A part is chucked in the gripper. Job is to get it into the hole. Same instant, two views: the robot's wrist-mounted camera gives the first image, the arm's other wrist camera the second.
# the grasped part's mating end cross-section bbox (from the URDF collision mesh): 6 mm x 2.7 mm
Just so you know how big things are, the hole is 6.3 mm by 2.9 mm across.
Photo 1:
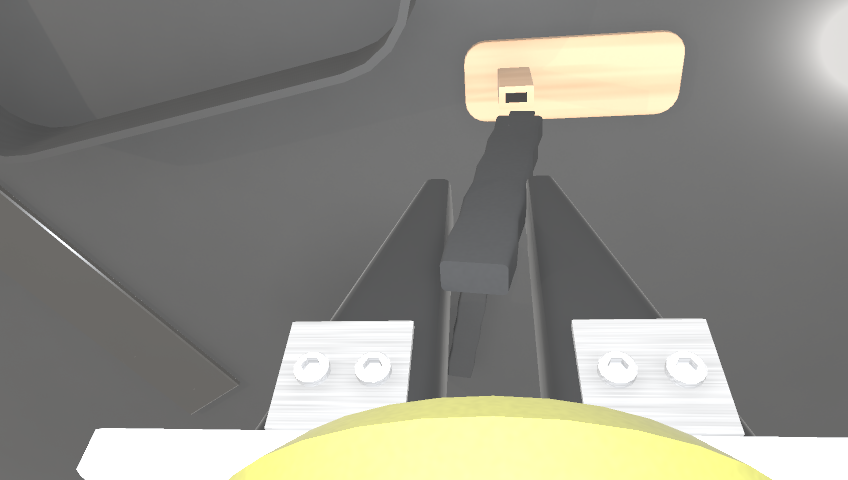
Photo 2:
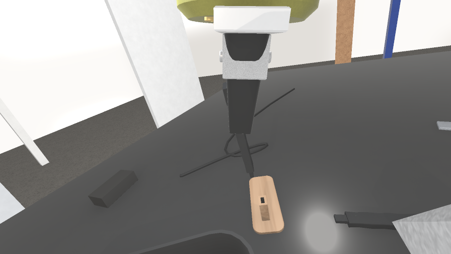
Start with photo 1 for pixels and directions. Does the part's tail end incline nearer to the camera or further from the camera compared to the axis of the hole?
Nearer

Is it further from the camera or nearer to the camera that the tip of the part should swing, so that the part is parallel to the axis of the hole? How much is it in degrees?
4° nearer

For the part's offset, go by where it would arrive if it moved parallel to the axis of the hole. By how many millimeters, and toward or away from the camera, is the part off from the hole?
4.7 mm toward the camera.

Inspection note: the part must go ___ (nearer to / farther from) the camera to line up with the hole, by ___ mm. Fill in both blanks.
Farther from, 4.7 mm

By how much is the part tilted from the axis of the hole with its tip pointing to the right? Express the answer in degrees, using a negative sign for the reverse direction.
8

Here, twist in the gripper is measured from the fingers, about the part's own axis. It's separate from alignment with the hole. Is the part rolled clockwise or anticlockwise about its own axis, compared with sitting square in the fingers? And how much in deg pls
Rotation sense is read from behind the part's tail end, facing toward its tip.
0°

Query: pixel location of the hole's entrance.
[516, 97]

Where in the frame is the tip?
[522, 116]

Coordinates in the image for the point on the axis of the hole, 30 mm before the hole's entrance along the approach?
[522, 136]

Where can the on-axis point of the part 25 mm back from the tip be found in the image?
[511, 152]

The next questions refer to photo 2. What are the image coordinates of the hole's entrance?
[262, 200]

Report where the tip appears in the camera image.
[251, 174]

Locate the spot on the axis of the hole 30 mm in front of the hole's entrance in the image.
[257, 172]

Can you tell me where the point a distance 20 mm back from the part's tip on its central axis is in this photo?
[246, 156]

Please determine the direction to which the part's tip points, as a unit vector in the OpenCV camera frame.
[0.26, 0.79, 0.55]

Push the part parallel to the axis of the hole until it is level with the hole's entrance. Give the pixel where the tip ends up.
[256, 200]

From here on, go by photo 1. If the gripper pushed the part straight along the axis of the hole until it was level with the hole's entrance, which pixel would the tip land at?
[516, 81]
